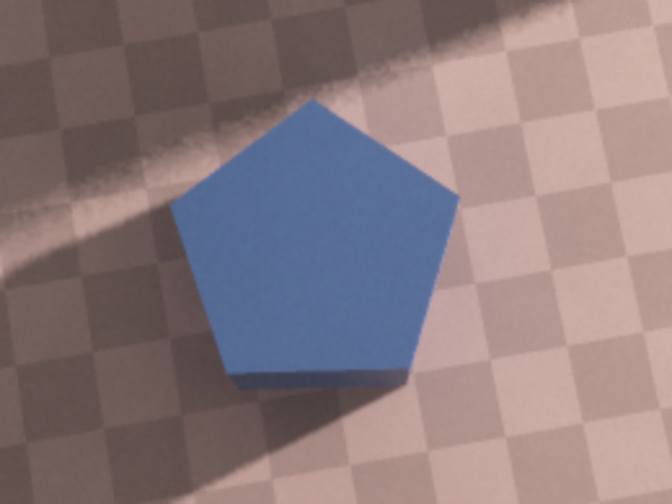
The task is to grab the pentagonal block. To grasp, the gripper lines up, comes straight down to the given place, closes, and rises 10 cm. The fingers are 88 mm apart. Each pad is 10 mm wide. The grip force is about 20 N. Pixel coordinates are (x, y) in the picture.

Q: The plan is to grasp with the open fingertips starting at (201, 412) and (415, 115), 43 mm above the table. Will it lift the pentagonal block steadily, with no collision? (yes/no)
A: no
